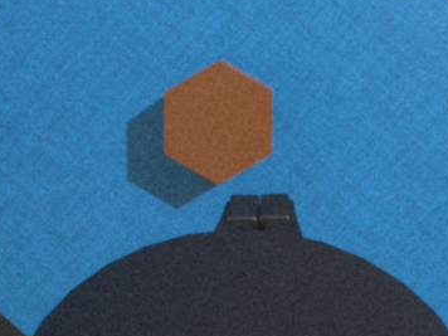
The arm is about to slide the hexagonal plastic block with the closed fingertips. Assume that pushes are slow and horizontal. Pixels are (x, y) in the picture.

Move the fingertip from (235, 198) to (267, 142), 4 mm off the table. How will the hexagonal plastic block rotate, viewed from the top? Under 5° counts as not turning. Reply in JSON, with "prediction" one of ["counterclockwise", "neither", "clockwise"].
{"prediction": "counterclockwise"}
